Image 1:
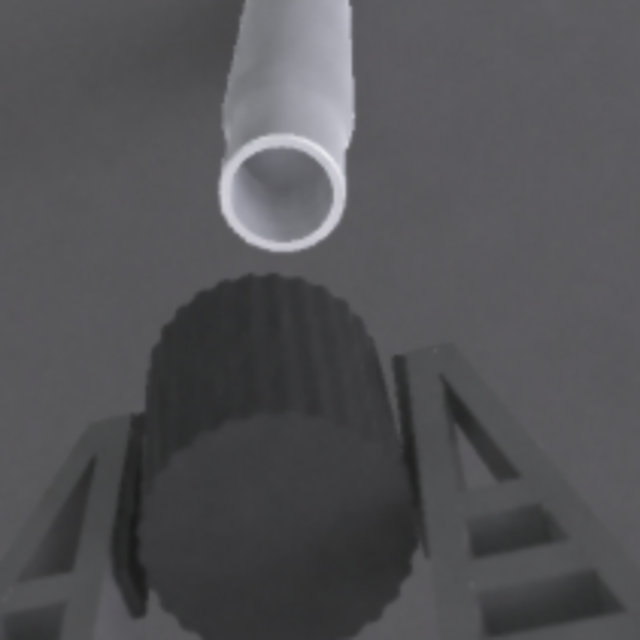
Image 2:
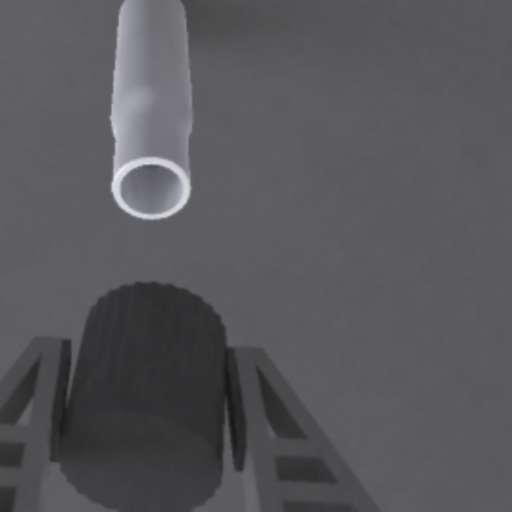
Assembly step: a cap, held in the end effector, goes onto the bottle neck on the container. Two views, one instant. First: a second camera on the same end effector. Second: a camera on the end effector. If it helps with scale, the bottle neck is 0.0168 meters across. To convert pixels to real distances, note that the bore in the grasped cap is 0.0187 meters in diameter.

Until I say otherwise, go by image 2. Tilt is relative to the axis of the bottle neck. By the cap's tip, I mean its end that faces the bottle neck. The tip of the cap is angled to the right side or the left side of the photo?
It is angled to the right side.
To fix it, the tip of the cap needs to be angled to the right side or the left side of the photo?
It needs to be angled to the left side.
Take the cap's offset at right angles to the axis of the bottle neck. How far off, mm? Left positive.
-0.9 mm
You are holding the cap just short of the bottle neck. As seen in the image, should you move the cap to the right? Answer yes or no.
No
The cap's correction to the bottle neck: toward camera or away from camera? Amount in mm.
Away from camera, 1.6 mm.
